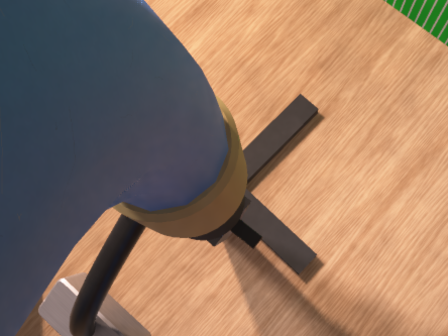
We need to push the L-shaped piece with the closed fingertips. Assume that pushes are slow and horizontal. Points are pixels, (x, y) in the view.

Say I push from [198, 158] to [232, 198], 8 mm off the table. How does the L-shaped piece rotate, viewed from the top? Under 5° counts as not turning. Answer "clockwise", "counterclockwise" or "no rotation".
counterclockwise
